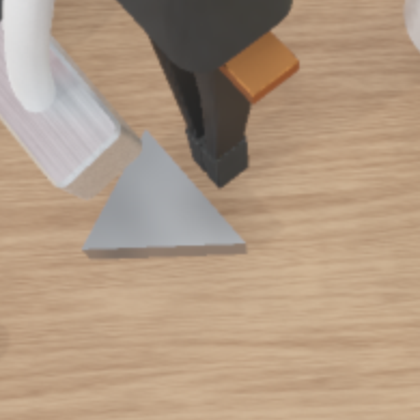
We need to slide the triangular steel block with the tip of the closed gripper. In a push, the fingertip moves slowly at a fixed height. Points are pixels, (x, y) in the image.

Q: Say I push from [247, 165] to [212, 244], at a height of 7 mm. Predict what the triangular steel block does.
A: It slides, and turns clockwise by about 30° (seen from above).

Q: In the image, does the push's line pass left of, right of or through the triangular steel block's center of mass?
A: Right of it

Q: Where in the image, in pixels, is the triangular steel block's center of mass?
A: [160, 212]

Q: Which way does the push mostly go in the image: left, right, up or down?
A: down
